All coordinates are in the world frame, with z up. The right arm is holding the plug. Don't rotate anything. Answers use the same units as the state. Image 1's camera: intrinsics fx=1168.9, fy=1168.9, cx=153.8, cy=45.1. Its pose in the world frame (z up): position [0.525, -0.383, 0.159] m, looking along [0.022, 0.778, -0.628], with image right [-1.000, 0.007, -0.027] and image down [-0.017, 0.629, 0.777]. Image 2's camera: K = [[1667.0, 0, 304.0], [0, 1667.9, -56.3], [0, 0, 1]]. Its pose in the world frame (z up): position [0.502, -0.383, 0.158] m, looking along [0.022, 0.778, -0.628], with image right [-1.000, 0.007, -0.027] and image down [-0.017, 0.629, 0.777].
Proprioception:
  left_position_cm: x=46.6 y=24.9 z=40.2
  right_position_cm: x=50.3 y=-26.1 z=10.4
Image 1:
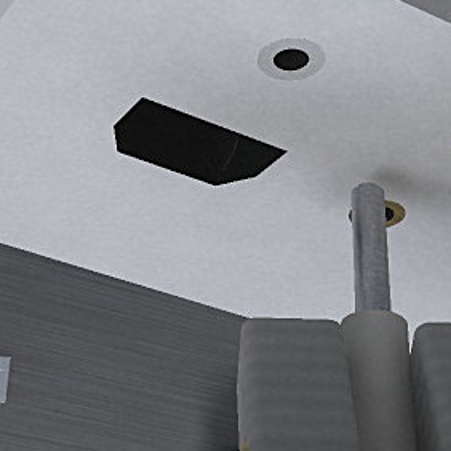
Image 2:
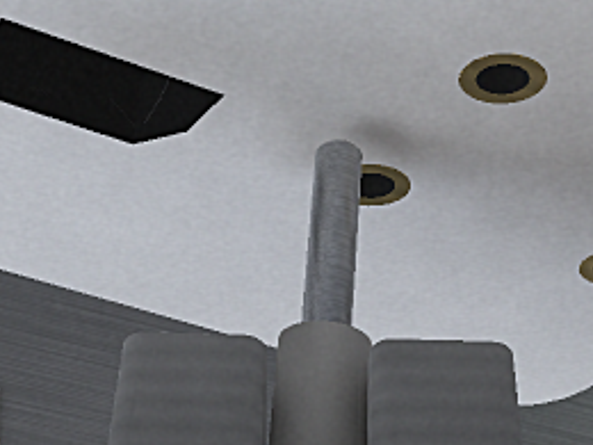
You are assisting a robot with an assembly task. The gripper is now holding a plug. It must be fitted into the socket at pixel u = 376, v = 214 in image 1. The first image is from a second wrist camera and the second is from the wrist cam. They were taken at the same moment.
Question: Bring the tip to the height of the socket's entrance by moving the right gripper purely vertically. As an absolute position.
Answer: x=50.3 y=-26.1 z=10.1
